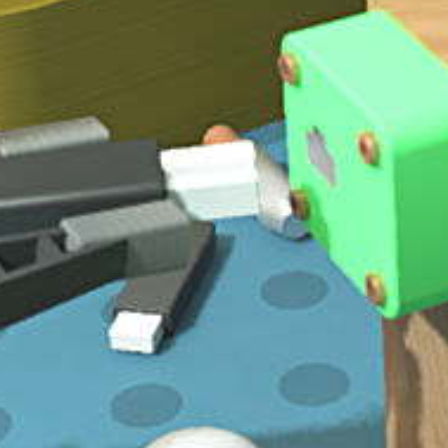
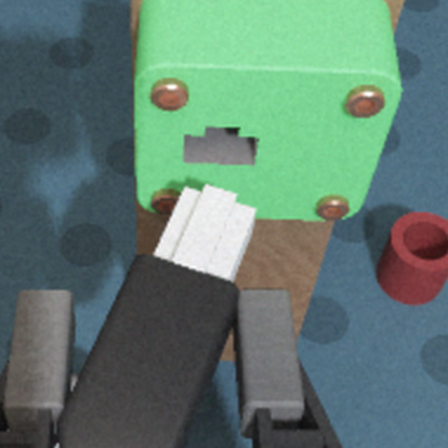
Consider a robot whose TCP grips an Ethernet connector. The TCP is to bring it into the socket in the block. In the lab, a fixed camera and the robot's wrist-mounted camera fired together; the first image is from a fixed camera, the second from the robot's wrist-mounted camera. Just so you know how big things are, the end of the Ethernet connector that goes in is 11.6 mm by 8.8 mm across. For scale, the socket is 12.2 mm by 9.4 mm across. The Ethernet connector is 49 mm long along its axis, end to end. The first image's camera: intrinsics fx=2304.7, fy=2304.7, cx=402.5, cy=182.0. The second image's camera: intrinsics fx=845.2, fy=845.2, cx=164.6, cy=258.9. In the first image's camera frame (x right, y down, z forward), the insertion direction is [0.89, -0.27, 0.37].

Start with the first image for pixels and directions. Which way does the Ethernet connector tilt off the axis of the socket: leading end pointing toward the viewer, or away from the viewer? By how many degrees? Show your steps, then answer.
If it were straight, the Ethernet connector would be seen about 72° from end-on
It's seen about 88° from end-on
Its tail end leans 88 - 72 = 16° away from the viewer, so its leading end points toward the viewer
=> 16° toward
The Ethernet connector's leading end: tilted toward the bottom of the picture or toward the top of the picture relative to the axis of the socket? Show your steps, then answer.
Leading end at (255, 177)
30 mm back along its center line: (75, 198)
If it were straight, that would be at (86, 227)
The difference has a component of 31.5 px toward the top of the picture
At about 6.12 px/mm, that's 31.5 / 6.12 = 5.1 mm
Its tail end leans asin(5.1 / 30) = 10° that way, so its leading end points toward the bottom of the picture
=> down
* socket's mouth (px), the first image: (320, 158)
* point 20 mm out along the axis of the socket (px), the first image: (211, 190)
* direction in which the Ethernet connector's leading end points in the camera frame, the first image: [0.99, -0.11, 0.11]
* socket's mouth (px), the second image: (220, 150)
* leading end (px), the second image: (219, 209)
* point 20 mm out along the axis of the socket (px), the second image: (220, 251)
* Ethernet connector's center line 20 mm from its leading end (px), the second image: (175, 313)
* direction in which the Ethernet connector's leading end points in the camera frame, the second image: [0.35, -0.79, 0.50]
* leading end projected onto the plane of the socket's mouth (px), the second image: (219, 150)
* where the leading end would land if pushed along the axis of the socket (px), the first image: (320, 158)
